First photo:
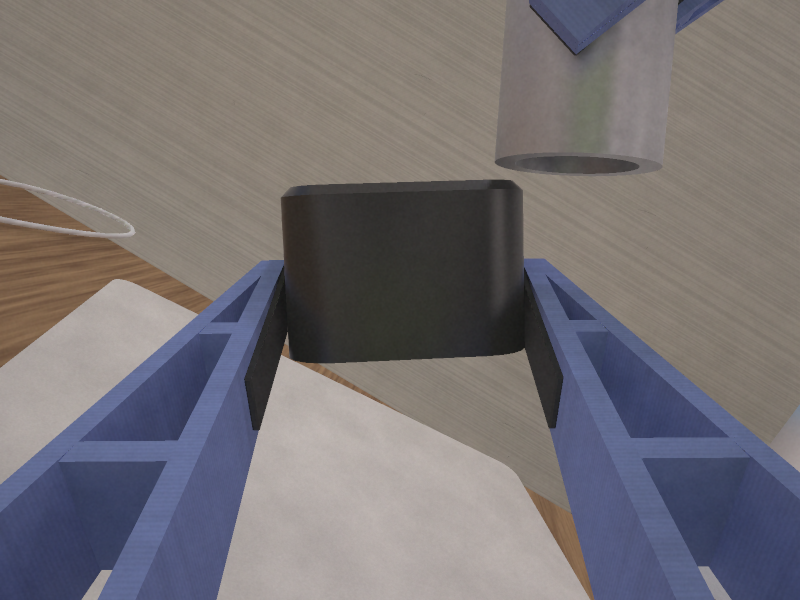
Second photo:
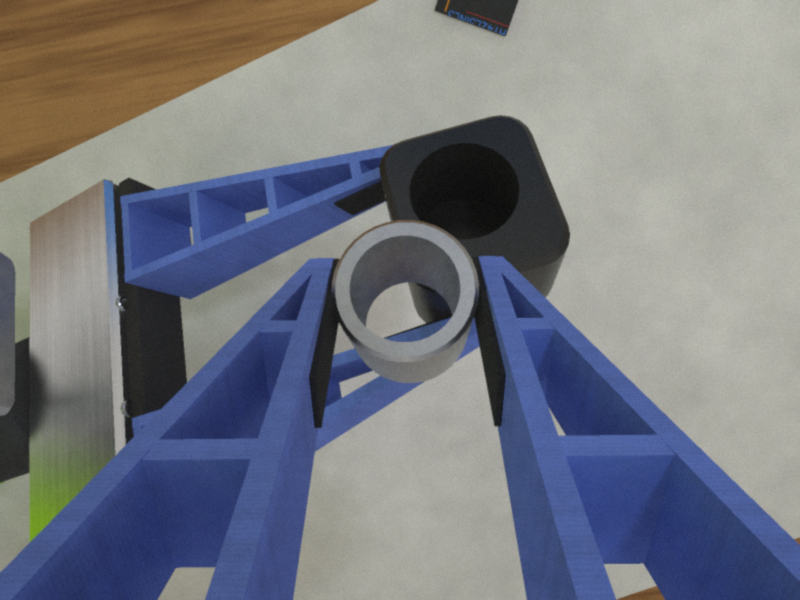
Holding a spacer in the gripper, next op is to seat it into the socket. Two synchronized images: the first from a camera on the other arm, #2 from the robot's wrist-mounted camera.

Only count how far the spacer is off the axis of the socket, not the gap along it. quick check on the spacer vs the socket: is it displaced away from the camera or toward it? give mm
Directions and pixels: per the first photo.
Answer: toward the camera, 14.7 mm

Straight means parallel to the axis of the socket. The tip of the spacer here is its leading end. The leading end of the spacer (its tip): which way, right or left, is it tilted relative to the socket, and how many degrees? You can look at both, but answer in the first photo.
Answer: Left, 5°

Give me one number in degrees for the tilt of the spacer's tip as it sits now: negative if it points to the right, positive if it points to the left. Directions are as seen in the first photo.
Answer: +5°

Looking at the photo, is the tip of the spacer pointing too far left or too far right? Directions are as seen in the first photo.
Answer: It's pointing too far left.

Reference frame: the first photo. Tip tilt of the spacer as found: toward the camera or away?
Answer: As found, the tip is tilted 2° toward the camera.

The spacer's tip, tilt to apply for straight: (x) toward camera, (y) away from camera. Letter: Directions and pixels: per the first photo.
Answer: y

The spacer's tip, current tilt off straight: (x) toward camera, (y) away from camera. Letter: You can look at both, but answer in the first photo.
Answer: x

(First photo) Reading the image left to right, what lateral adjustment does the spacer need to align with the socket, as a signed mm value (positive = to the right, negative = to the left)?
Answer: -30.9 mm

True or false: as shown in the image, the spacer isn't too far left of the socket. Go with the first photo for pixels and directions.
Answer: True
